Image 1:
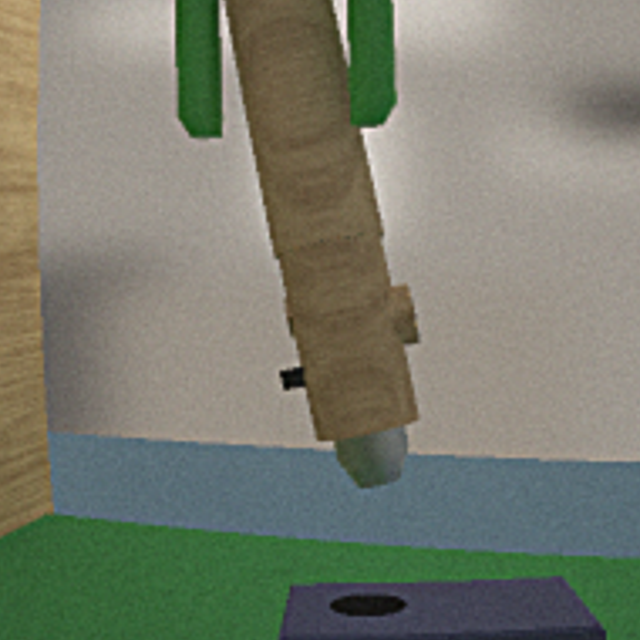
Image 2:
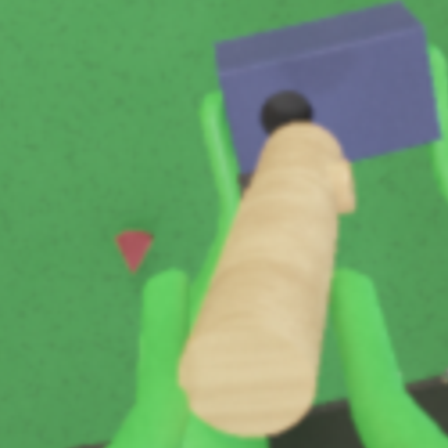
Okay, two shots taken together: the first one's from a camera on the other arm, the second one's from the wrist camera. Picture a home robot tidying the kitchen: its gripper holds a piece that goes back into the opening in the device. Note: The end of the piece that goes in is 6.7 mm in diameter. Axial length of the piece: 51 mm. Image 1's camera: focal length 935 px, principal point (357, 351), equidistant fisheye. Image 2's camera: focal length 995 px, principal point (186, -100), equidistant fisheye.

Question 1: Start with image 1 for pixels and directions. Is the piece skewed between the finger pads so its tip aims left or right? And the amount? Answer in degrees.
11 degrees right

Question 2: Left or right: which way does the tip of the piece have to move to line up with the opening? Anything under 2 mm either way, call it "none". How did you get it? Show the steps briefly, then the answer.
Tip at (379, 483), opening at (368, 605)
Gap along the axis ≈ 11.6 mm
Pushed straight in, it lands at (380, 605)
Its miss has a component of 12.5 px right
Scale that way ≈ 10.77 px/mm
Offset = 12.5 / 10.77 = 1.2 mm
Final answer: none

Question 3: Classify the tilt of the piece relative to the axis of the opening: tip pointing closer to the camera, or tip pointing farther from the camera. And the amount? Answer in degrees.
3 degrees closer

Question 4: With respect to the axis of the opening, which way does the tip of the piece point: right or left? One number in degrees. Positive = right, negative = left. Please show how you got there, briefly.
Tip at (379, 483)
30 mm back along its center line: (311, 161)
If it were straight, that would be at (374, 151)
The difference has a component of 63.4 px left
At about 11.01 px/mm, that's 63.4 / 11.01 = 5.8 mm
Its rear end leans asin(5.8 / 30) = 11° that way, so its tip points right
Final answer: 11
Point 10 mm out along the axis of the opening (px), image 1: (366, 500)
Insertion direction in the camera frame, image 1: [0.02, 1.00, 0.04]
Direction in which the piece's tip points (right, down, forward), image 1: [0.21, 0.98, -0.01]
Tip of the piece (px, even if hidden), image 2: (305, 147)
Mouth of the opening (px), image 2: (286, 116)
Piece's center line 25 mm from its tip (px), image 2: (284, 235)
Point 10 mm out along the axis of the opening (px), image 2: (294, 142)
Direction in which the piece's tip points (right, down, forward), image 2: [0.20, -0.11, 0.97]
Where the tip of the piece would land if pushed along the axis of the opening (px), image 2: (295, 116)
